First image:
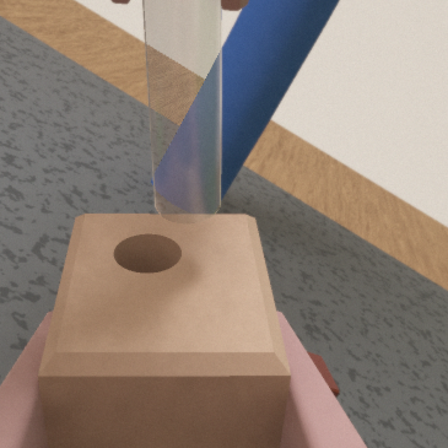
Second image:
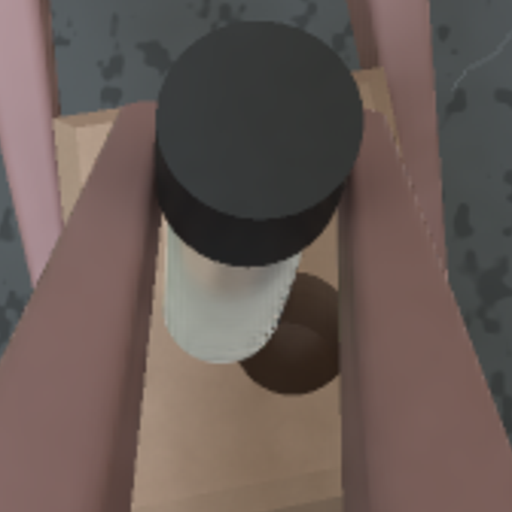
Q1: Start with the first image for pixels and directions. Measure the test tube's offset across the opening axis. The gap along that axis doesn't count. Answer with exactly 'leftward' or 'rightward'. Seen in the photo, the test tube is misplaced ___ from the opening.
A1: rightward
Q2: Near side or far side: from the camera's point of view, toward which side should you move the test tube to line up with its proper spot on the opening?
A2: Far side
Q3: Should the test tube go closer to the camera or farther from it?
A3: Farther
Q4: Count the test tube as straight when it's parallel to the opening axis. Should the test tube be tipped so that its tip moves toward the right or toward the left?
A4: Its tip should move toward the left.
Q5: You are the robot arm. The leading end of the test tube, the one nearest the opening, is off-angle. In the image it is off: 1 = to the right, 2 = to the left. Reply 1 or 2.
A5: 1
